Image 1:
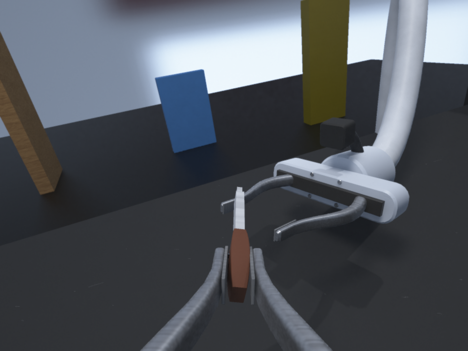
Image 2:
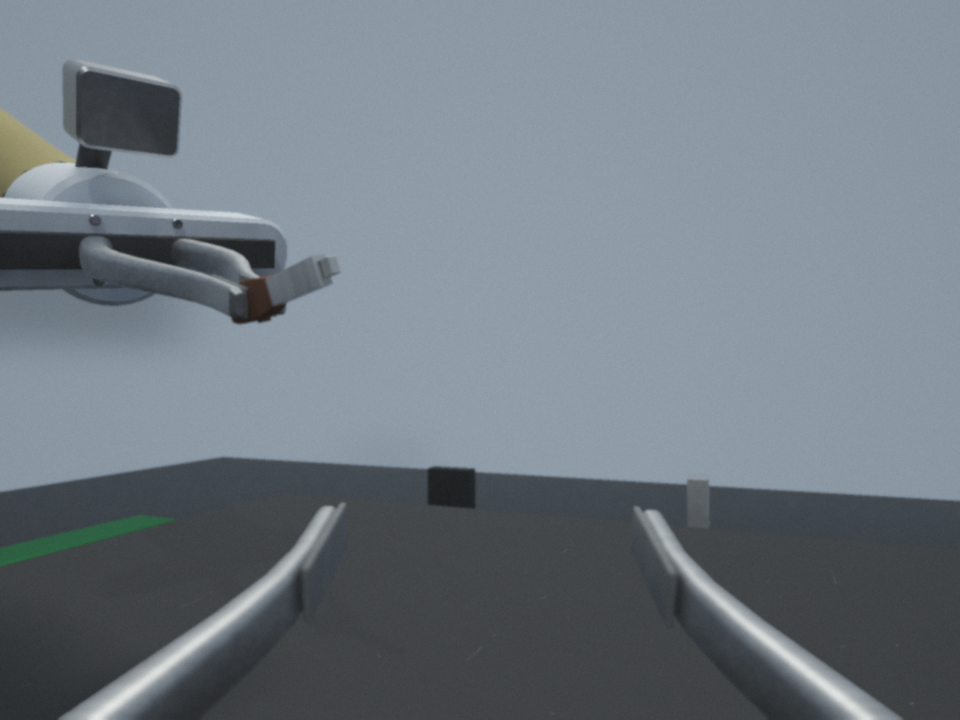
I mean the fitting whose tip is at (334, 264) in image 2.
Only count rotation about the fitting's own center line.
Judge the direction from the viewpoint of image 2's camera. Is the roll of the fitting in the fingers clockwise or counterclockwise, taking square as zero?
counterclockwise

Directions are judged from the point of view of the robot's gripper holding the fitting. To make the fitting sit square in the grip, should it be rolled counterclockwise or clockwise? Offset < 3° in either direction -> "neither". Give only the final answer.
counterclockwise
